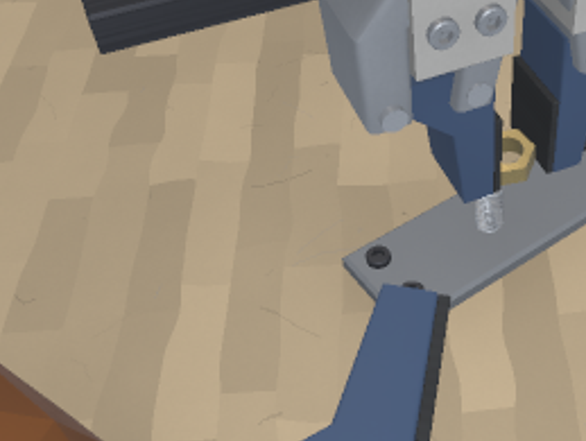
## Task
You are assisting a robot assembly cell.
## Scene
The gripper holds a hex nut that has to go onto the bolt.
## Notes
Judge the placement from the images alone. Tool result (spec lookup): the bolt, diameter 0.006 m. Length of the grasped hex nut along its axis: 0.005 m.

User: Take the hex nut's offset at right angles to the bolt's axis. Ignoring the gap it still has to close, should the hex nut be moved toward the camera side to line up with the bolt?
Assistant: Yes

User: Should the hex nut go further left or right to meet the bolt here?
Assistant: left

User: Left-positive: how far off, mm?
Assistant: -3.7 mm

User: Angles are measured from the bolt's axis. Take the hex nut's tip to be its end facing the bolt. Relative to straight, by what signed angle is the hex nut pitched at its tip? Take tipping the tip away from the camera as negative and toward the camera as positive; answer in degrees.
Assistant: -12°
